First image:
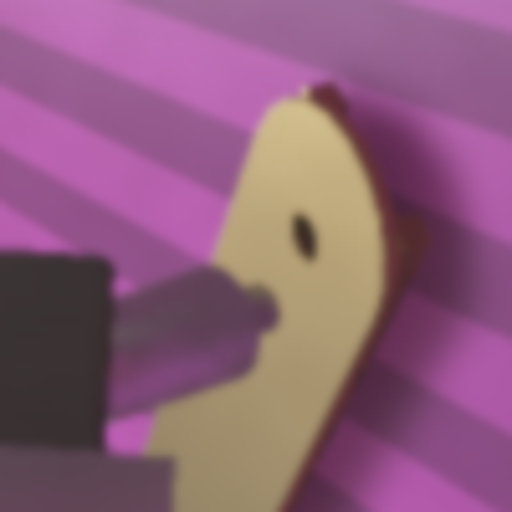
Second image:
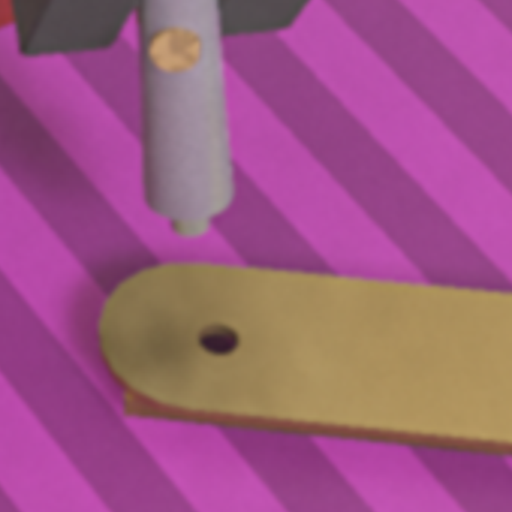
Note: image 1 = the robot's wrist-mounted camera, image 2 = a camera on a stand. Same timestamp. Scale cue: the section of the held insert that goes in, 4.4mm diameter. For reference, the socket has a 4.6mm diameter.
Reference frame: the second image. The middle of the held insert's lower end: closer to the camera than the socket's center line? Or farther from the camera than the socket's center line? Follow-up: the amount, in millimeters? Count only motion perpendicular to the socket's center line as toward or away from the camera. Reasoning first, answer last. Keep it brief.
The second image: tip at (189, 224), socket at (218, 339)
The first image: tip at (264, 307), socket at (304, 237)
Let g be the gap along the axis, d the offset away from the second image's camera, and s the offset to the right in the second image
s ≈ -4.8 mm
In the second image it looks 12.0 mm out along the axis: 0.66 g + 0.75 d + 0.01 s = 12.0
In the first image it looks 4.7 mm out along the axis: 0.88 g - 0.22 d + 0.42 s = 4.7
Solving: g = 9.5 mm, d = 7.7 mm
Answer: 7.7 mm farther
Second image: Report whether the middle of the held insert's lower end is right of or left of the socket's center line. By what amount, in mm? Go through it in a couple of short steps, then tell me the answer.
Tip at (189, 224), socket at (218, 339)
Gap along the axis ≈ 9.5 mm
Pushed straight in, it lands at (182, 282)
Its miss has a component of 43.4 px left
Scale that way ≈ 9.08 px/mm
Offset = 43.4 / 9.08 = 4.8 mm
Answer: 4.8 mm left
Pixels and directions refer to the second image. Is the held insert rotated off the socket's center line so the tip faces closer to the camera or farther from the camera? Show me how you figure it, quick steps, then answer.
Tip at (189, 224)
20 mm back along its center line: (180, 80)
If it were straight, that would be at (206, 97)
The difference has a component of 15.6 px farther from the camera
At about 6.56 px/mm, that's 15.6 / 6.56 = 2.4 mm
Its back end leans asin(2.4 / 20) = 7° that way, so its tip points closer to the camera
Answer: closer
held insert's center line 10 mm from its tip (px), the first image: (169, 340)
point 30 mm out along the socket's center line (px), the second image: (245, 151)
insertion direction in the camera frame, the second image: [0.02, 0.71, 0.70]
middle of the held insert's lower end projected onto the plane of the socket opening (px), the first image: (360, 278)
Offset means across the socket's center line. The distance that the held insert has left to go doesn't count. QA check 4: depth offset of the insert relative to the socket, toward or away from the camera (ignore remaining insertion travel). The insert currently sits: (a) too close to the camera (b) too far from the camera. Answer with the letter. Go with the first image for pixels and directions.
a
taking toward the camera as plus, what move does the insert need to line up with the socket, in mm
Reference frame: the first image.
-7.7 mm
